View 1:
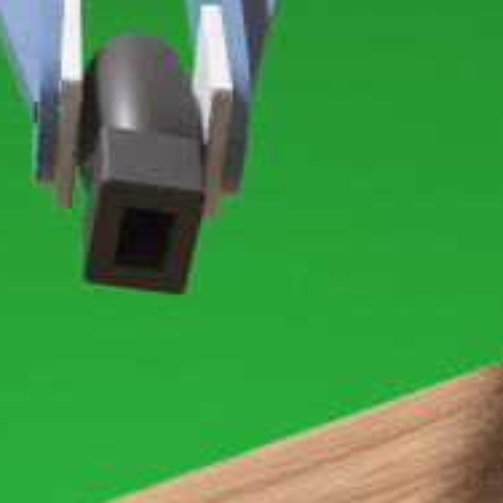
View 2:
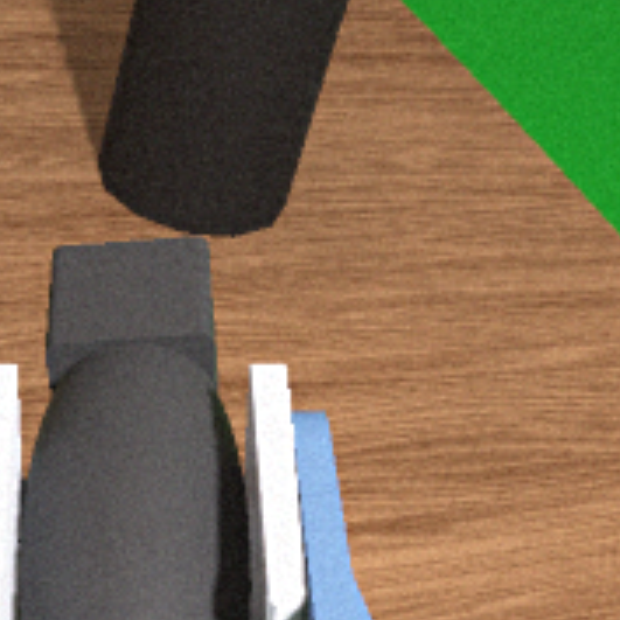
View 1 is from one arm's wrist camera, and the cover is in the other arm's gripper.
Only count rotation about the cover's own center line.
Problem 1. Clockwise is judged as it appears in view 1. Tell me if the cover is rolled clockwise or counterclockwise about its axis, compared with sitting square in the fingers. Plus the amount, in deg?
clockwise, 5°
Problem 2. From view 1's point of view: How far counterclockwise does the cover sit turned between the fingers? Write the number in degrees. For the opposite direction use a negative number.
-5
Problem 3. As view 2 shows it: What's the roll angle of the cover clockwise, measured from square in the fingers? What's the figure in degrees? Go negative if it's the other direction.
-5
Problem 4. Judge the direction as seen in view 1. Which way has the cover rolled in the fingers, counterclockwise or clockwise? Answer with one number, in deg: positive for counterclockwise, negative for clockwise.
-5
